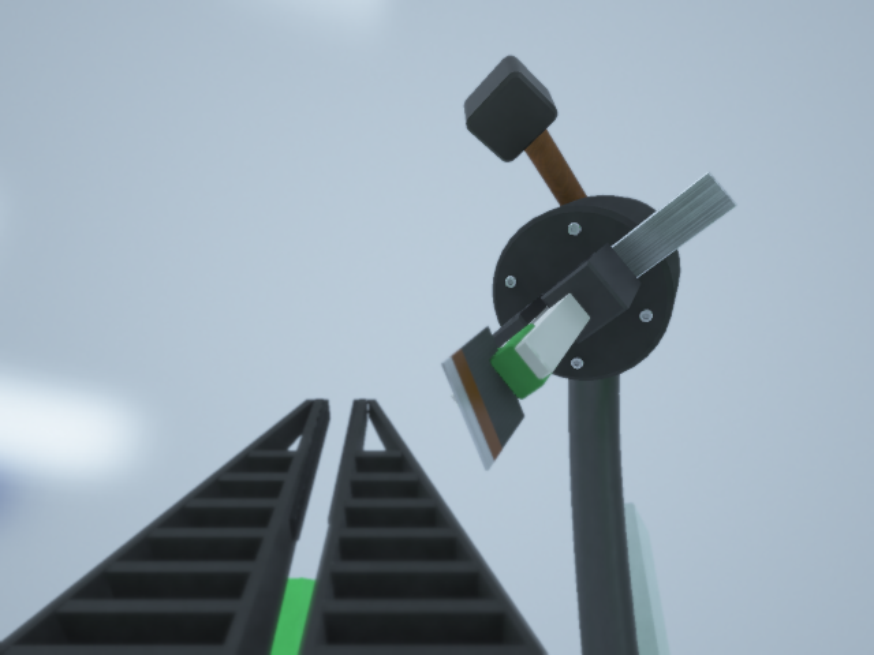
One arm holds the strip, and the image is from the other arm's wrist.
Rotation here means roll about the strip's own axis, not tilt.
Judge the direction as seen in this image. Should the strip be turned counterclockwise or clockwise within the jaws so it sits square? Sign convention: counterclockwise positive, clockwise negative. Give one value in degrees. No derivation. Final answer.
19

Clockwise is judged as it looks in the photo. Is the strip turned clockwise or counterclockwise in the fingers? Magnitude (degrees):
19° clockwise
